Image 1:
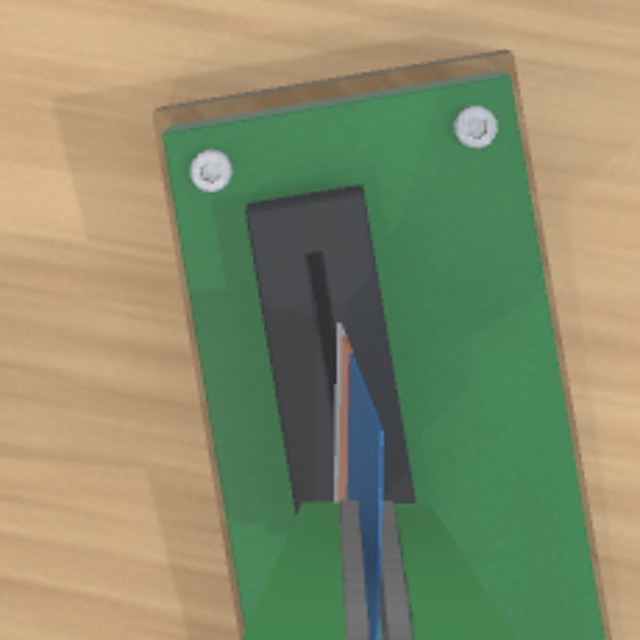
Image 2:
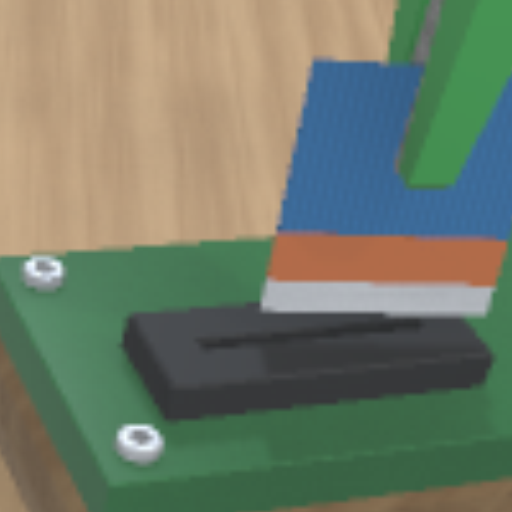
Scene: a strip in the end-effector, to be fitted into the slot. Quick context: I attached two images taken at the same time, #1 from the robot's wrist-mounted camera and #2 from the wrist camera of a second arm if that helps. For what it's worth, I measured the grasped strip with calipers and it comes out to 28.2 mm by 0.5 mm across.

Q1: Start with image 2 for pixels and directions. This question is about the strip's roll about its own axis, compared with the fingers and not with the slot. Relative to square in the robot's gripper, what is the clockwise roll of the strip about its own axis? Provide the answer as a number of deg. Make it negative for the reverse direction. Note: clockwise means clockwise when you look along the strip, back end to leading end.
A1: 0.0
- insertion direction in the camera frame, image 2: [-0.13, 0.72, 0.68]

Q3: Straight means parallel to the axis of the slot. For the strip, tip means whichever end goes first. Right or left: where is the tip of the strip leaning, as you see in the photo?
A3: right

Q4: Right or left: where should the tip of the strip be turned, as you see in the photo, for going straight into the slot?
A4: left
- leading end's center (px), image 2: [374, 312]
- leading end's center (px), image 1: [336, 443]
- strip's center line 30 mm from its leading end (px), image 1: [378, 588]
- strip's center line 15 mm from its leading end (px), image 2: [404, 195]

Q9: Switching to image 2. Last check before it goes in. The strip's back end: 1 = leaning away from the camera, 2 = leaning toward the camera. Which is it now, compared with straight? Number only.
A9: 1
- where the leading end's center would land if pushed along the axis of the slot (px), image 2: [367, 331]

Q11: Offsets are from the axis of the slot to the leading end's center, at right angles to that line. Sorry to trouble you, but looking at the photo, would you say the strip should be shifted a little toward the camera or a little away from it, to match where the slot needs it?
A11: toward

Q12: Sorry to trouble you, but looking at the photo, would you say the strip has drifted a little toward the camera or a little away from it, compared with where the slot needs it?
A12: away
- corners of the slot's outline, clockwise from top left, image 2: [198, 339], [418, 317], [425, 326], [204, 348]
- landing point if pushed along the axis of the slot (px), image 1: [336, 432]

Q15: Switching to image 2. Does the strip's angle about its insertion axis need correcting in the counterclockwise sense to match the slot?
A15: Yes.

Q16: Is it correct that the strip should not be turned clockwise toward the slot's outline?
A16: Yes
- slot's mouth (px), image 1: [333, 375]
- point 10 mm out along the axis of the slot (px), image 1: [334, 409]
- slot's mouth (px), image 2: [314, 332]
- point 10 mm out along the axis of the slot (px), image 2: [335, 261]
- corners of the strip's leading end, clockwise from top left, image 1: [337, 329], [341, 329], [336, 557], [332, 557]

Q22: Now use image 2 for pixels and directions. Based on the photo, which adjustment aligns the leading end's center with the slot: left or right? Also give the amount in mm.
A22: left, 6 mm
